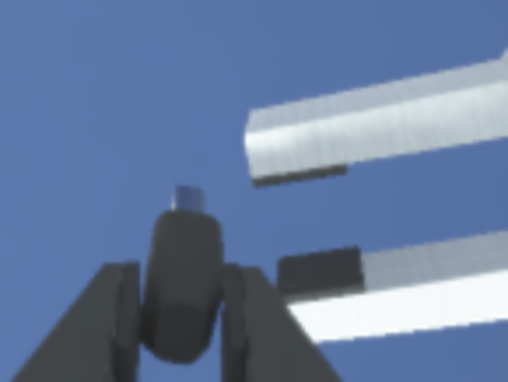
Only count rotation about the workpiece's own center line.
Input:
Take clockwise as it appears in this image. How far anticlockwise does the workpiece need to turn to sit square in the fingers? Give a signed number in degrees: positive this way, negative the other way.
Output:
9
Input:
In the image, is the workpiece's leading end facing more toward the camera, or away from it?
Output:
Away
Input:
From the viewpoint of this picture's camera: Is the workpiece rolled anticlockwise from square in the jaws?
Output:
No
